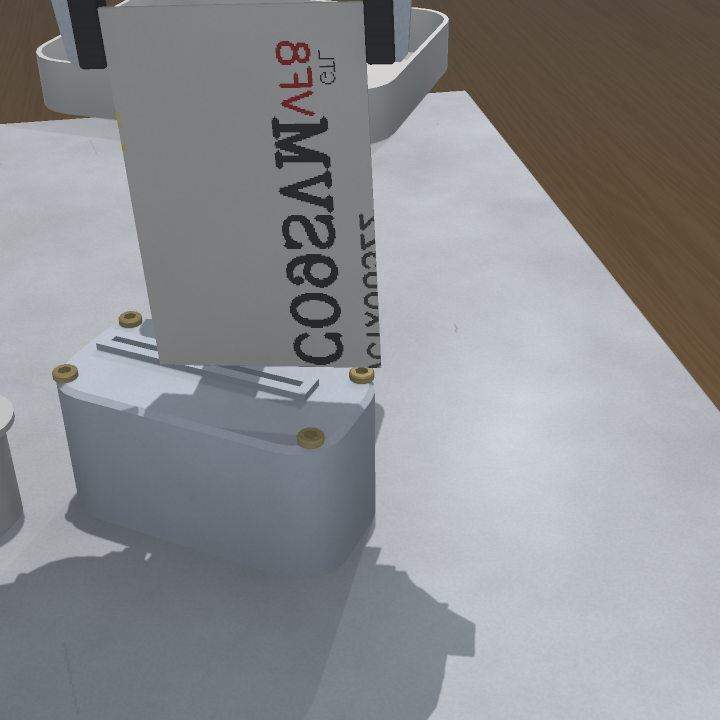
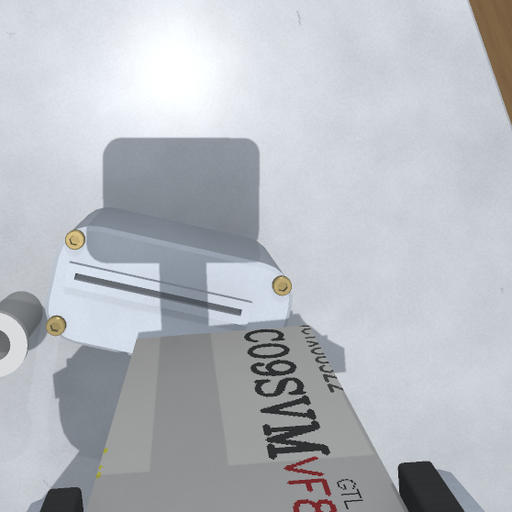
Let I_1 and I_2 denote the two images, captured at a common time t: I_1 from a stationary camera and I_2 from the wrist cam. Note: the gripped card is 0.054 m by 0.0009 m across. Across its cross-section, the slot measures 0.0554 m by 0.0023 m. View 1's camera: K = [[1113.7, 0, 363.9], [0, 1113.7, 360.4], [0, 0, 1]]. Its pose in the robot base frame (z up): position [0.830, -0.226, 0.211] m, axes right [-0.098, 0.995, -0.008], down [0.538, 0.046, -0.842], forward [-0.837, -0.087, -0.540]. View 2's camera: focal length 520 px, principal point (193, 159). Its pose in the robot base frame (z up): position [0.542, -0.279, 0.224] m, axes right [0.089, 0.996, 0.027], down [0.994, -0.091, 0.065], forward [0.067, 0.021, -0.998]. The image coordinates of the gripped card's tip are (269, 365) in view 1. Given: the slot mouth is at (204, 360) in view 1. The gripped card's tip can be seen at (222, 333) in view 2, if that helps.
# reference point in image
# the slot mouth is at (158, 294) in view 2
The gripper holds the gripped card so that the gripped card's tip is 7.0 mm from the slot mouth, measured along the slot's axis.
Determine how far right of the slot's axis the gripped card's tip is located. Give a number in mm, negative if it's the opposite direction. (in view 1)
15.9
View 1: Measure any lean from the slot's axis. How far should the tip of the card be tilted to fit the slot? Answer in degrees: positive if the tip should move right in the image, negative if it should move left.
-2°
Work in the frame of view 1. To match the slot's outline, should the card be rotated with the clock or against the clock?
with
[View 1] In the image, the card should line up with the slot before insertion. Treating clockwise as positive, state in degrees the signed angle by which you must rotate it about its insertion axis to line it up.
+18°
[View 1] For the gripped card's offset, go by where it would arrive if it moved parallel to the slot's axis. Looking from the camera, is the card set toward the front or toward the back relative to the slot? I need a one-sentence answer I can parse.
It is set toward the front.
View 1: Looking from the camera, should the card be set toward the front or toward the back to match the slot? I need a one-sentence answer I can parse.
It should be set toward the back.
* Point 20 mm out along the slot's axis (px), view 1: (197, 291)
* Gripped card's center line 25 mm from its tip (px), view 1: (259, 274)
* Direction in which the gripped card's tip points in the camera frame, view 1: [0.05, 0.84, 0.54]
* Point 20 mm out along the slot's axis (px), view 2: (155, 317)
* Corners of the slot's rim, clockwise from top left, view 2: (75, 273), (241, 309), (240, 316), (74, 279)
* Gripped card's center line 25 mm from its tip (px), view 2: (226, 371)
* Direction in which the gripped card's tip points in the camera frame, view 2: [0.01, -0.07, 1.00]
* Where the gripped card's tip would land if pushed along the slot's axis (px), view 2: (220, 324)
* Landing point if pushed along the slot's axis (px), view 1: (271, 389)
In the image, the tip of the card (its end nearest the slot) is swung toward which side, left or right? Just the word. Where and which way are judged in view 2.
right
